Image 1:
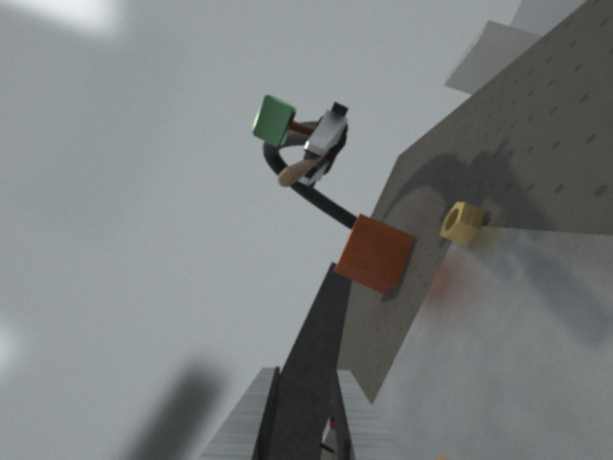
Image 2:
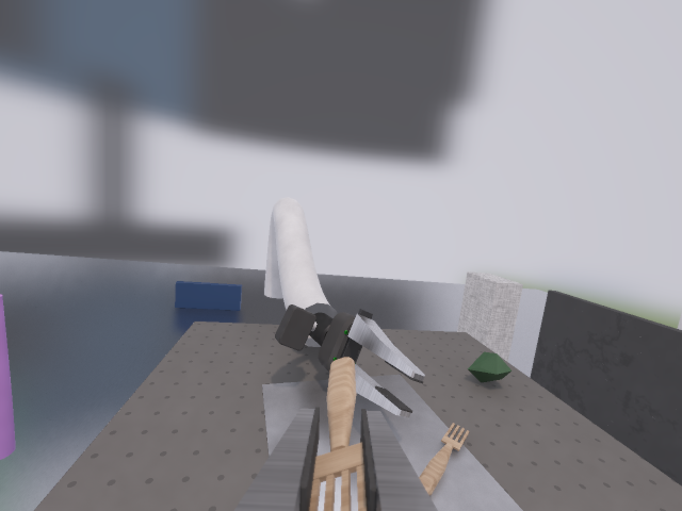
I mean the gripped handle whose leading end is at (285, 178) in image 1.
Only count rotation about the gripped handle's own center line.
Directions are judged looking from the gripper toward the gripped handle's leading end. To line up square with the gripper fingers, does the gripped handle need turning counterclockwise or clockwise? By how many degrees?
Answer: Clockwise, 21 degrees

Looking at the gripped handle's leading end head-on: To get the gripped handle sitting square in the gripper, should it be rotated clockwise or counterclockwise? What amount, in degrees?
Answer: Counterclockwise, 21 degrees

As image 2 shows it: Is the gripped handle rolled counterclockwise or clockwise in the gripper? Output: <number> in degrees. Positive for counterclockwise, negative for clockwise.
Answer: 21

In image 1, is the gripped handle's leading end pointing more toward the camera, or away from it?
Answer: Toward
